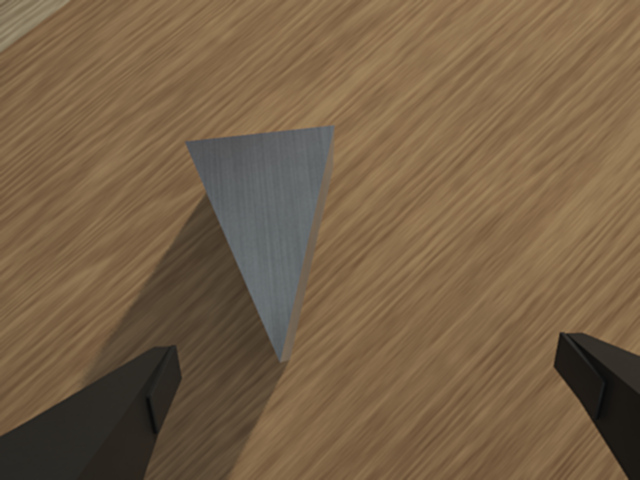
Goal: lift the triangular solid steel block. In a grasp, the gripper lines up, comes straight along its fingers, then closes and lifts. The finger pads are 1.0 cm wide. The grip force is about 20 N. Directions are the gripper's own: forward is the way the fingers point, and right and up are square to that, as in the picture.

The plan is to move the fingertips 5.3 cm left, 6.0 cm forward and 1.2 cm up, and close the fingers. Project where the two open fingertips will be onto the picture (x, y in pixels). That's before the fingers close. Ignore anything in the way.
(75, 235) and (333, 226)

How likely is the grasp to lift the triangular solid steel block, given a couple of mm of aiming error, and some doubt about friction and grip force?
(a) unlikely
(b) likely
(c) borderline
b

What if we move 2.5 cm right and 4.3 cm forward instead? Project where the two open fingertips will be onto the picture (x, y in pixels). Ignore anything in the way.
(290, 280) and (569, 270)

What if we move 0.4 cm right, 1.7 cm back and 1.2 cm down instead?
(186, 451) and (603, 438)

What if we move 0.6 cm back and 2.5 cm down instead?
(186, 457) and (552, 446)
